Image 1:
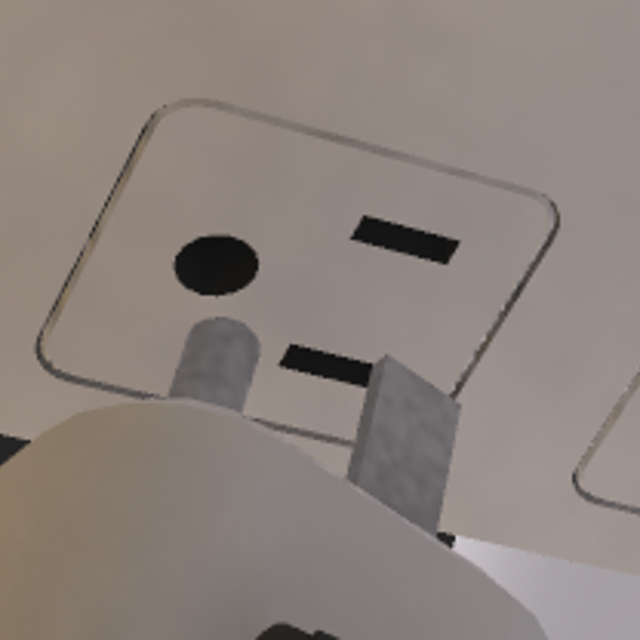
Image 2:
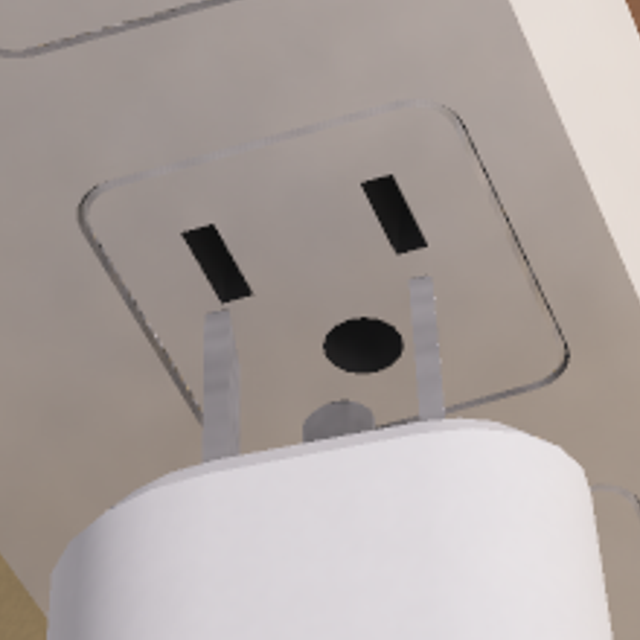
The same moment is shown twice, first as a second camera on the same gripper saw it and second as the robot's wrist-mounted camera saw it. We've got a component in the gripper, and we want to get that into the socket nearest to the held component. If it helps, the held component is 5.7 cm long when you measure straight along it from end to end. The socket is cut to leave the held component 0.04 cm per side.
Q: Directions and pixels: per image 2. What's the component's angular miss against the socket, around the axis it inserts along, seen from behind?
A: 16 degrees clockwise

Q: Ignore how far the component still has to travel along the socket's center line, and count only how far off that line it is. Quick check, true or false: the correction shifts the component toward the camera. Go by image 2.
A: False

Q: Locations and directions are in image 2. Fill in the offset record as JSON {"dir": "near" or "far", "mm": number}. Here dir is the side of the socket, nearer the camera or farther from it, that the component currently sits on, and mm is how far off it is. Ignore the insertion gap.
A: {"dir": "near", "mm": 1}

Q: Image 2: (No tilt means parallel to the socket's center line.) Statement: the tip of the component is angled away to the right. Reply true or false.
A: false

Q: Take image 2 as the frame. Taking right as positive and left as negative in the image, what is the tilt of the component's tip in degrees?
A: -9°

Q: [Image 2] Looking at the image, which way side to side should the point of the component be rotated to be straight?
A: Right

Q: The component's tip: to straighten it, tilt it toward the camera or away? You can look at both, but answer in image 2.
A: Away, by 6°.

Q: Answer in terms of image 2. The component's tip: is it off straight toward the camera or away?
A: Toward, by 6°.

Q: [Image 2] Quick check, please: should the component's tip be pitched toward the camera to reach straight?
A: No
